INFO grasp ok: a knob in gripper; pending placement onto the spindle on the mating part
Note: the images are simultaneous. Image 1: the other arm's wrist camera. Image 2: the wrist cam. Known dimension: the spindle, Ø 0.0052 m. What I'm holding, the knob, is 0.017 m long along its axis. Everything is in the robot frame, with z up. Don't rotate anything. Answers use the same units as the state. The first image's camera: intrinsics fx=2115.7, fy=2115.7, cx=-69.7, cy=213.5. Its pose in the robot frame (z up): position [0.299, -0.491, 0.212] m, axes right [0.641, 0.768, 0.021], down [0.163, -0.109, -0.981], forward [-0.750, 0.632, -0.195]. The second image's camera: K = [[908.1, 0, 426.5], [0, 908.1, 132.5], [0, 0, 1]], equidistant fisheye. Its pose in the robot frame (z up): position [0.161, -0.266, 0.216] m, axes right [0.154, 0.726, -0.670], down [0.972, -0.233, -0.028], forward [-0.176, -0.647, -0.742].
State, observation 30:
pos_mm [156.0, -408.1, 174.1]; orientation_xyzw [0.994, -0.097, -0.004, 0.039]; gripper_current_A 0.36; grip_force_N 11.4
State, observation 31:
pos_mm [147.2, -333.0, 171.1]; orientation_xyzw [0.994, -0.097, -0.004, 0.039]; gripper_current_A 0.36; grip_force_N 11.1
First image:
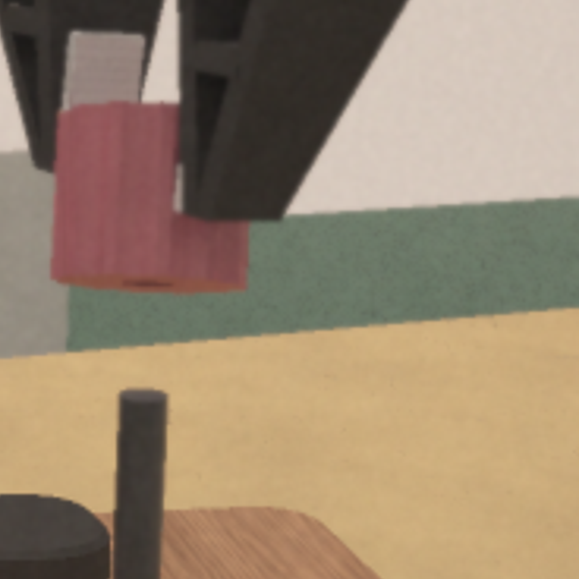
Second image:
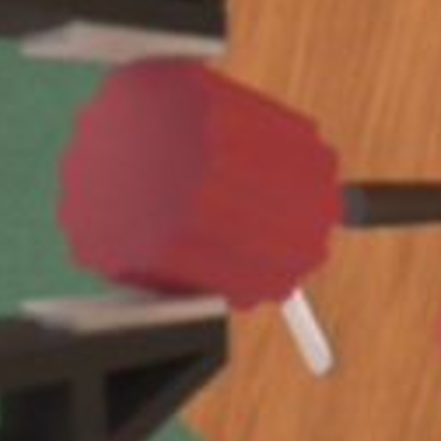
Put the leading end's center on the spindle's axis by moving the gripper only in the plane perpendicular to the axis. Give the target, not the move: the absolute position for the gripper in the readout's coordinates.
[147.2, -333.0, 171.1]
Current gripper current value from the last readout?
0.36 A
